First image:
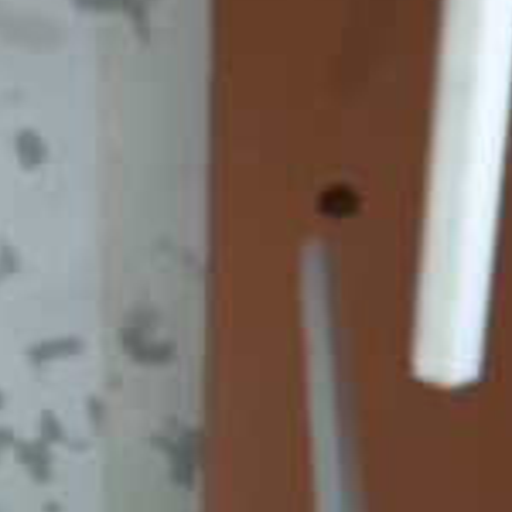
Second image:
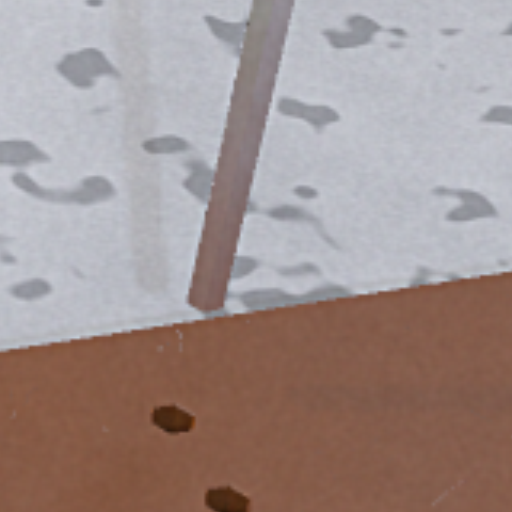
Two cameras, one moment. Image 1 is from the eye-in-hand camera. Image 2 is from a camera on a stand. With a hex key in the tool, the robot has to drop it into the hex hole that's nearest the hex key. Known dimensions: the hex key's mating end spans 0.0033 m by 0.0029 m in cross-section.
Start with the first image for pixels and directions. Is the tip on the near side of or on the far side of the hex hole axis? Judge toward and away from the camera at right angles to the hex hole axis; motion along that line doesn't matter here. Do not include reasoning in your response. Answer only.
Near side
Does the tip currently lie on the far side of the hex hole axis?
No
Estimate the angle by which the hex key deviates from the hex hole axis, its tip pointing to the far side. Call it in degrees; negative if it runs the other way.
-2
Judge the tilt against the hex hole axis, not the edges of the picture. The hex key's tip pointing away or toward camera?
toward
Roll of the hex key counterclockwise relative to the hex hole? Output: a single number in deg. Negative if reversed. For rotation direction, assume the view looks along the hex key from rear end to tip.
-1
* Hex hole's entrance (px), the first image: (339, 203)
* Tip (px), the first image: (319, 252)
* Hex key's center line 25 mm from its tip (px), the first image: (335, 466)
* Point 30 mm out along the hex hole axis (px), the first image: (363, 428)
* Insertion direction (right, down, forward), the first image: [0.08, -0.48, 0.87]
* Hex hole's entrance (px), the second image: (172, 418)
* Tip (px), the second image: (204, 301)
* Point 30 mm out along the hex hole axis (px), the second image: (254, 110)
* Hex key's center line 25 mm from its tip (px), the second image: (265, 32)
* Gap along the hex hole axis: 10.1 mm
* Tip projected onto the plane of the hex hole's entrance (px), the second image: (179, 397)
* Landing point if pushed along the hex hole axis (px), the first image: (313, 186)
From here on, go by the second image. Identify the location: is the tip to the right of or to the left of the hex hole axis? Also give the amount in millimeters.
Right, 0.1 mm
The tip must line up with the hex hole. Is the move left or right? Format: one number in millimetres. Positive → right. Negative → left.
-0.1
